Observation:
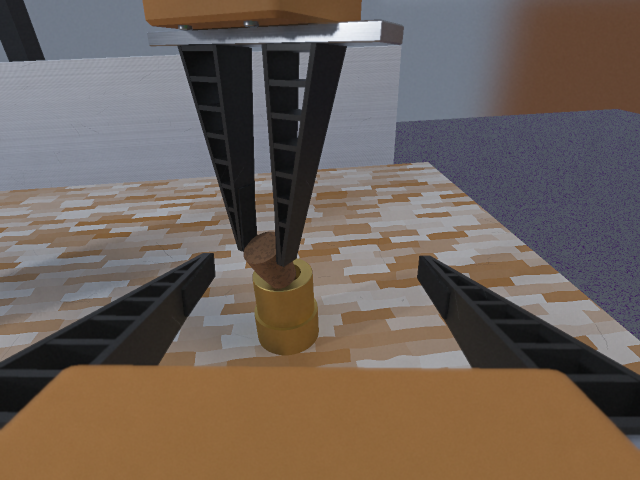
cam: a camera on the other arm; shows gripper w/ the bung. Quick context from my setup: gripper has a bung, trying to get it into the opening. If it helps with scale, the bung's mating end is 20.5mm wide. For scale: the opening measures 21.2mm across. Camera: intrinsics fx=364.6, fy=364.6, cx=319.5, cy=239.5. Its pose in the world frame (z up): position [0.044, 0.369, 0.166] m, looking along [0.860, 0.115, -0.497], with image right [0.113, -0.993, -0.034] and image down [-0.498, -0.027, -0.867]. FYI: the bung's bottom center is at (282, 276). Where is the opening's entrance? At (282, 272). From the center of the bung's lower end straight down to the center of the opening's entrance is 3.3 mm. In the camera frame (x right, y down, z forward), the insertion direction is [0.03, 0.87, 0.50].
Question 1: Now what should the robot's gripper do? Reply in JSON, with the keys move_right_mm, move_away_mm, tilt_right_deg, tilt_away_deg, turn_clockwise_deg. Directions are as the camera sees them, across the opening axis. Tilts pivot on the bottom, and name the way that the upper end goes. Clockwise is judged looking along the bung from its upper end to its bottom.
{"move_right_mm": 0.1, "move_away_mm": 8.6, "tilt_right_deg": 20, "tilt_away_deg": 13, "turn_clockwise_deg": 0}
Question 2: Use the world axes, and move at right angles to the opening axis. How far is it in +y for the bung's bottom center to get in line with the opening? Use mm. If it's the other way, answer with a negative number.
+2.1
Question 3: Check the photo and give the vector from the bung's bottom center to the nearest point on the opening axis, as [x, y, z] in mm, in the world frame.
[8.3, 2.1, 0.0]
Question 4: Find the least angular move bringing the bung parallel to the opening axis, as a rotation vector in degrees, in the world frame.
[16, 17, 0]
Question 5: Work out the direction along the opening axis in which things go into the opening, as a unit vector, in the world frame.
[0.00, 0.00, -1.00]
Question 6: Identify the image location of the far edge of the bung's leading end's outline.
(280, 266)
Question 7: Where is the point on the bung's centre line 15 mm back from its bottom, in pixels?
(271, 259)
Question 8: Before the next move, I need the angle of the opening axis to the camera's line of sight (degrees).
55°
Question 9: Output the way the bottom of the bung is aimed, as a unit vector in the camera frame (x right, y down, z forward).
[0.33, 0.66, 0.67]
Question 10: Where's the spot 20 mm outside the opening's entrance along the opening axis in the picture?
(279, 242)
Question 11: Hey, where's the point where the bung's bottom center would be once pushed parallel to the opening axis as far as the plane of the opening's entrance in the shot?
(283, 281)
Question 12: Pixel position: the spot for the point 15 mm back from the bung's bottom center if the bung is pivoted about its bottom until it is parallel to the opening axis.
(280, 253)
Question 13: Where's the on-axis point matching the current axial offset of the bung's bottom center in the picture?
(282, 268)
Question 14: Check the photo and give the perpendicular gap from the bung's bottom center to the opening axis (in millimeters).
8.6 mm
